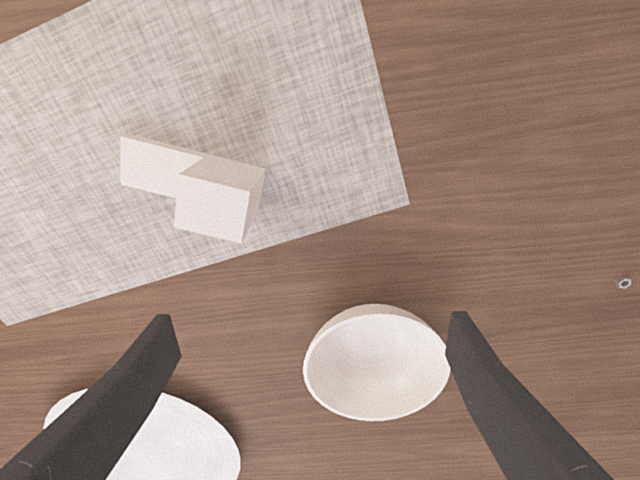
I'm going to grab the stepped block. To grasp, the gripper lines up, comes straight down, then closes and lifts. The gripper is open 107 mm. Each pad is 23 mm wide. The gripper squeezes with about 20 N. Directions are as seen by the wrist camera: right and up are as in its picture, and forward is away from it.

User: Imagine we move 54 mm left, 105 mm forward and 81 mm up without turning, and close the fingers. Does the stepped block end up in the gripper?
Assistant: Yes.

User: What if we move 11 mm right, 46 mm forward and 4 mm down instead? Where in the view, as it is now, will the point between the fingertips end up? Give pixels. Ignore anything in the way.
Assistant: [333, 317]

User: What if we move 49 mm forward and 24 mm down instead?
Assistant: [312, 355]

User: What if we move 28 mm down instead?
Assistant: [309, 407]

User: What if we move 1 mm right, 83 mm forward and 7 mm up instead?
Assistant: [315, 287]
